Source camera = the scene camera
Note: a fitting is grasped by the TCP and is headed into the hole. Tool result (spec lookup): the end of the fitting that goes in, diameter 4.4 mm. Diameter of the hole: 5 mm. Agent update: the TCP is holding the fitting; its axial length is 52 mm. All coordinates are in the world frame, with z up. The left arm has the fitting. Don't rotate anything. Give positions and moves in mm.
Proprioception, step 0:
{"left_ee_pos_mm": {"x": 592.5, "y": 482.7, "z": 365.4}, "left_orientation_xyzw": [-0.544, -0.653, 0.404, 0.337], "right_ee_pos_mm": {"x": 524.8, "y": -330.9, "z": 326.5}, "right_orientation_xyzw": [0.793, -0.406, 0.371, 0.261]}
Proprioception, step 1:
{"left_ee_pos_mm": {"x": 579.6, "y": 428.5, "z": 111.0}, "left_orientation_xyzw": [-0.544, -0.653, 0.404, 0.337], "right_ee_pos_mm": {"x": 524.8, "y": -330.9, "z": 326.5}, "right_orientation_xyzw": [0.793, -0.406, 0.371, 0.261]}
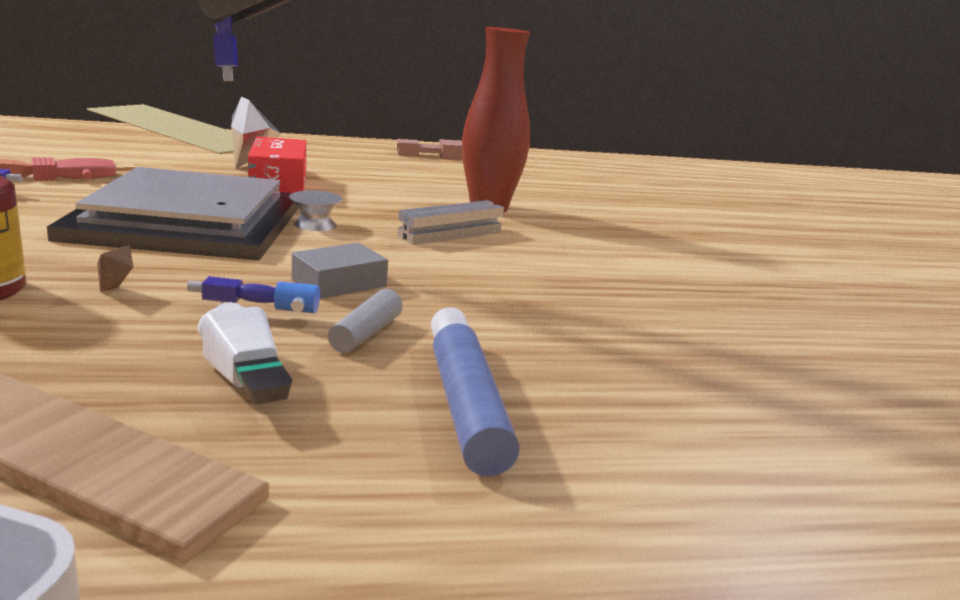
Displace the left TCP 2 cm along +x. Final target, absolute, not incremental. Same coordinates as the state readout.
{"x": 599.6, "y": 428.5, "z": 111.0}
